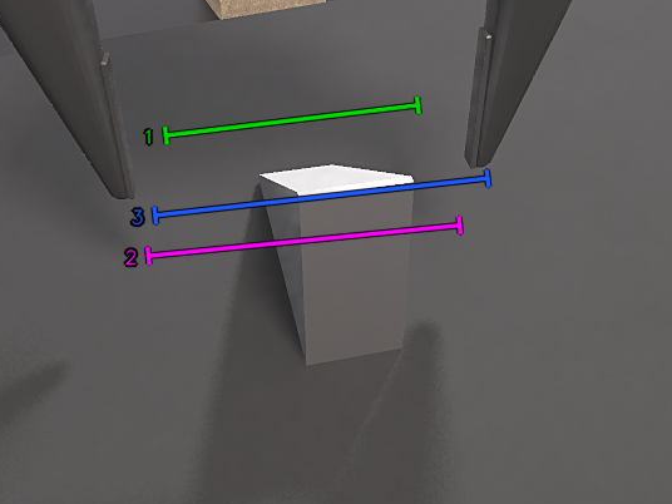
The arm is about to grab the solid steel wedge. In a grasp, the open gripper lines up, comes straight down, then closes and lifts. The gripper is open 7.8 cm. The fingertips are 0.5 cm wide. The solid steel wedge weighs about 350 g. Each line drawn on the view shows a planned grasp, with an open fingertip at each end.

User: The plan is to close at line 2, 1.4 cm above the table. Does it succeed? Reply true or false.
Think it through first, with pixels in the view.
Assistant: Open fingertips: (148, 255) and (459, 225)
Way in: clear.
The fingers overlap it by 2.1 cm from their tips.
Width at the pads: 2.2 cm
Once gripped, the pads press on it head-on.
Weight: about 350 g
Center of mass: (329, 231), 0.1 cm horizontally from the middle of where it's gripped
The pads can hold that.
Answer: true
